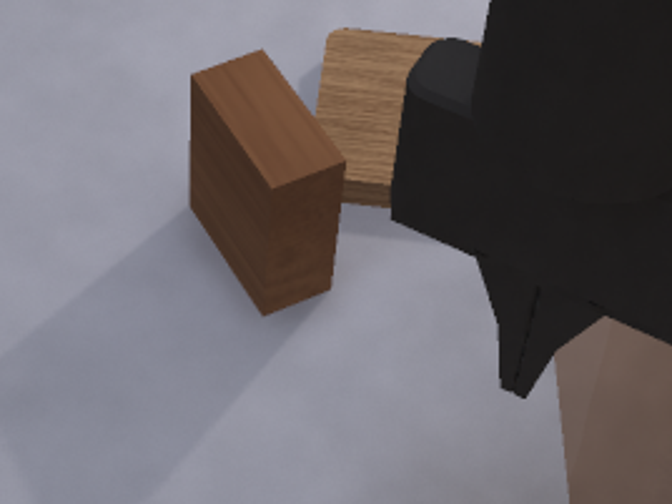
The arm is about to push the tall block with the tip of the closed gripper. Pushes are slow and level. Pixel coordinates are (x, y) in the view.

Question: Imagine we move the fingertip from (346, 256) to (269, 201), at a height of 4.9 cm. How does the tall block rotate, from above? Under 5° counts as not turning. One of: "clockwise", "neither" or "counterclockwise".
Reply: clockwise
